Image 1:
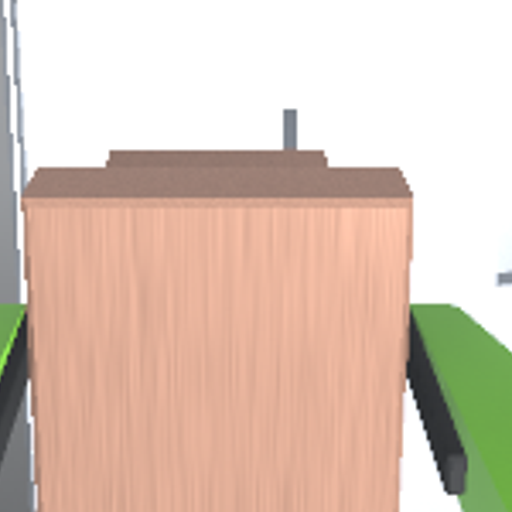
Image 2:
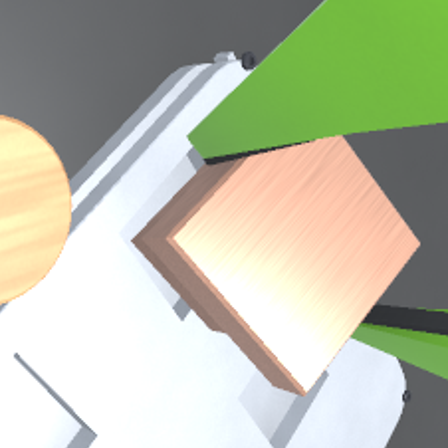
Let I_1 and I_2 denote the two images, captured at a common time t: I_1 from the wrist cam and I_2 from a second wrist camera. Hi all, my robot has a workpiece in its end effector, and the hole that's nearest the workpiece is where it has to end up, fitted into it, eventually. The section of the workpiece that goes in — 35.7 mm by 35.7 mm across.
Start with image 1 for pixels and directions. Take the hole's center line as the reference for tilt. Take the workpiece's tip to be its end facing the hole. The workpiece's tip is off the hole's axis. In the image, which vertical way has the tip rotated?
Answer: Up
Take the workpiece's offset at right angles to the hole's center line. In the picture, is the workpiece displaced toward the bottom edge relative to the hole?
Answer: Yes
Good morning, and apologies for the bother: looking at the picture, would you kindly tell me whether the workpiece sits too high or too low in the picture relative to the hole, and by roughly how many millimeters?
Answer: Too low, by 2 mm
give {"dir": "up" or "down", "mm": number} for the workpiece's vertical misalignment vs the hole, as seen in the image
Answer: {"dir": "down", "mm": 2}
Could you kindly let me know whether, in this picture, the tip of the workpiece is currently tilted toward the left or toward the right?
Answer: The tip is tilted toward the right.
